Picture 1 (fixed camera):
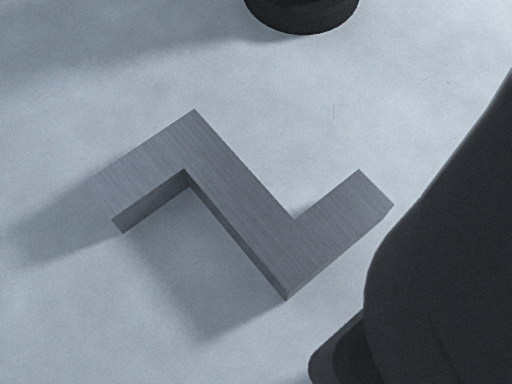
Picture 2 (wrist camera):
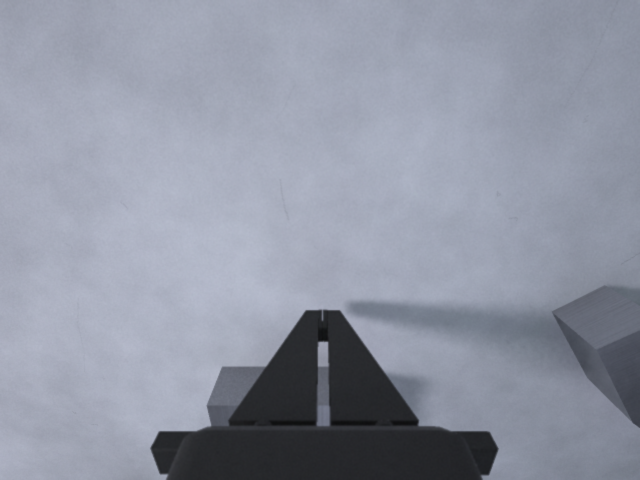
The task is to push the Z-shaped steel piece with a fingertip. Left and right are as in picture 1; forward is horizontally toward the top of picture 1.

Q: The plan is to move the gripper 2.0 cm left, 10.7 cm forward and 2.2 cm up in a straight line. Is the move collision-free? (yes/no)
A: no
